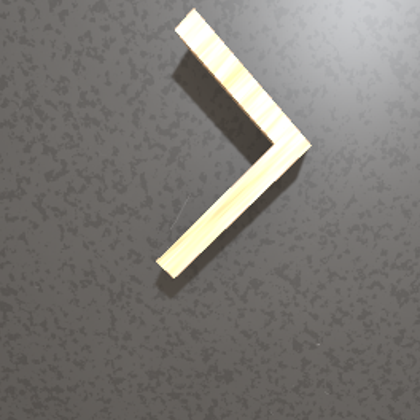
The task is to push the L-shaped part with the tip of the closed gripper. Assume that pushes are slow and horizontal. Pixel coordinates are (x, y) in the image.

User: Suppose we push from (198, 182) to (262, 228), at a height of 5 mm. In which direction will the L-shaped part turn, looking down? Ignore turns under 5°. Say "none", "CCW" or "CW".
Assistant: CCW
